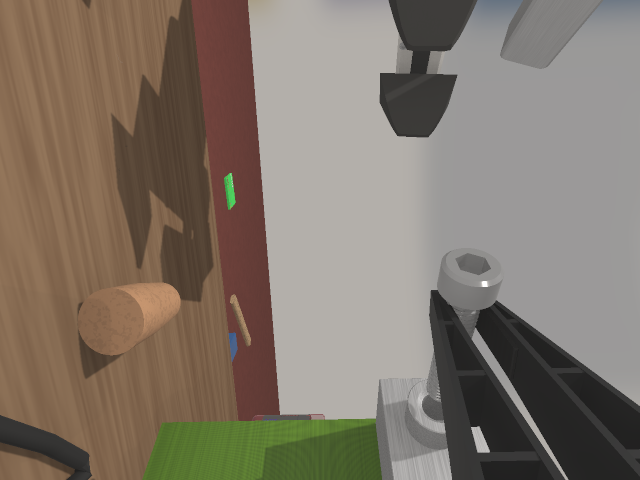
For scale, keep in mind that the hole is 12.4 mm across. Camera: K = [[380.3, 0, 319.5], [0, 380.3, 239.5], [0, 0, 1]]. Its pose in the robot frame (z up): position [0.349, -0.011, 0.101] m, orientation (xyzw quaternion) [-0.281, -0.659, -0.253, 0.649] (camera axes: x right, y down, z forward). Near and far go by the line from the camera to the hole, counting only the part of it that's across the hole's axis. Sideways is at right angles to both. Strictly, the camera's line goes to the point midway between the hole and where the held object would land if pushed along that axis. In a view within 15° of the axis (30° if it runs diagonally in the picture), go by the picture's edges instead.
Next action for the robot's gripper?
It's lined up and straight, so guide it straight in.
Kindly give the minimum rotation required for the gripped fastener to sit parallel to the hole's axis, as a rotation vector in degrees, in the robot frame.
[0, 0, 0]
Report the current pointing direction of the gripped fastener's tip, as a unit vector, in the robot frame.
[0.15, 0.99, 0.00]
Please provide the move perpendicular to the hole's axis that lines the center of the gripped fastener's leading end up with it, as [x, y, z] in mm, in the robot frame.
[0.0, 0.0, 0.0]
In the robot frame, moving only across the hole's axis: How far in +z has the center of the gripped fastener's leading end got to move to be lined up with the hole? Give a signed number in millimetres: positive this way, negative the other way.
0
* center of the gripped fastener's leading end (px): (440, 390)
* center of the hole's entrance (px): (437, 404)
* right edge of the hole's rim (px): (451, 409)
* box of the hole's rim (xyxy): [422, 391, 451, 418]
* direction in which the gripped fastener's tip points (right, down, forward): [0.04, 0.81, 0.59]
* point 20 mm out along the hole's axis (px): (444, 376)
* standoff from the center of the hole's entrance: 10 mm
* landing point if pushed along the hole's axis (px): (437, 404)
